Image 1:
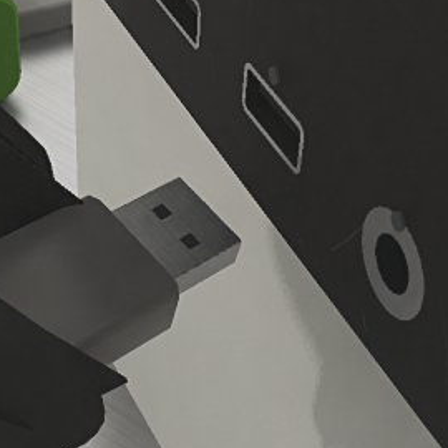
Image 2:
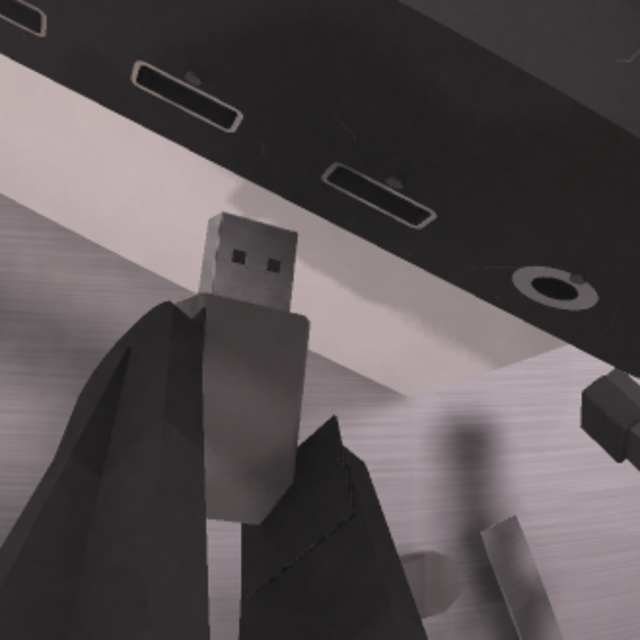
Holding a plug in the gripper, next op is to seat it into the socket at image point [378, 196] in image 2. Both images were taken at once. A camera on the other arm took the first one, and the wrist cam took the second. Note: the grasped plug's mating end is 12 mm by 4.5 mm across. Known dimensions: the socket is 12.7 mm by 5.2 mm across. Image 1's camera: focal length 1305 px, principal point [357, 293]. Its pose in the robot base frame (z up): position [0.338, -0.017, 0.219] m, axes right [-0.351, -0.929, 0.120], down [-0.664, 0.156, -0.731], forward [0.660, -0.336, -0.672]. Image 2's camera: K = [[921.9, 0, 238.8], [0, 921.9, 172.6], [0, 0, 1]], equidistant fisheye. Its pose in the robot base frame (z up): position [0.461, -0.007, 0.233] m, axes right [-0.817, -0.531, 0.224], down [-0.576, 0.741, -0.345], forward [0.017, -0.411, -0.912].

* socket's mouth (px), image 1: [272, 117]
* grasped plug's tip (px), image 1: [207, 218]
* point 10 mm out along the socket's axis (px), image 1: [187, 136]
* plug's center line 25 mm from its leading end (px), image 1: [41, 309]
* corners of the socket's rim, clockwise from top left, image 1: [247, 66], [301, 130], [297, 170], [245, 105]
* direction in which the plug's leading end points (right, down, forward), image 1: [0.68, -0.44, 0.58]
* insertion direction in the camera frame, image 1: [0.86, -0.26, 0.43]
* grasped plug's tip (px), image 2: [253, 225]
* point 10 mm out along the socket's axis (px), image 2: [349, 269]
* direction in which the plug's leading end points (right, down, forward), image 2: [0.12, -0.92, 0.37]
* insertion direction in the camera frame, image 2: [0.40, -0.82, 0.41]
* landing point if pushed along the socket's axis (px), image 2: [259, 213]
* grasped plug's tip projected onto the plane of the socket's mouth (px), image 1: [222, 215]
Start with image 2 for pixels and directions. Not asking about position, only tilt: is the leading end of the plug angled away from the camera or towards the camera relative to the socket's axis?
towards
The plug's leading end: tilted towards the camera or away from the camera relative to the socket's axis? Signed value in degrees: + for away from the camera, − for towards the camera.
-3
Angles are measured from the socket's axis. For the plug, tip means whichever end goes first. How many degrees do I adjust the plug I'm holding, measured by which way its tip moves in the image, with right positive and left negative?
17°
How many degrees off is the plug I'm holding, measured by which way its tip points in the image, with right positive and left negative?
-17°
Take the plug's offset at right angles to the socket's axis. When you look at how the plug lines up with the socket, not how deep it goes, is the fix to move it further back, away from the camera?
No
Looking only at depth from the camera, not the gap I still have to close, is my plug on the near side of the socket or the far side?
It's on the far side.
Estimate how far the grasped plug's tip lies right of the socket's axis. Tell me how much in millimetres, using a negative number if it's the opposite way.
-13
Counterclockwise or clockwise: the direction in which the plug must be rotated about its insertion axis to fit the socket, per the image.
counterclockwise
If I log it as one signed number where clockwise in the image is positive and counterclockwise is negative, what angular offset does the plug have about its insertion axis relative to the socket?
13°
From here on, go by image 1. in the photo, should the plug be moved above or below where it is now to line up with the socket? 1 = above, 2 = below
1
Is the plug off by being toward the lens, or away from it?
Away from the lens, 22 mm.
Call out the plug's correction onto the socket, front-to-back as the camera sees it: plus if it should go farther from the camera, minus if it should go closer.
-22 mm
